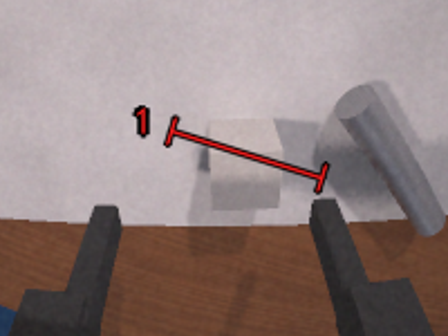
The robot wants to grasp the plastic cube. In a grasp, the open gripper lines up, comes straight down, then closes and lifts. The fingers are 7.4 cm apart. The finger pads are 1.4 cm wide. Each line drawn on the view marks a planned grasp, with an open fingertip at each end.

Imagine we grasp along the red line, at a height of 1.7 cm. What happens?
It's held firmly, and lifts cleanly.
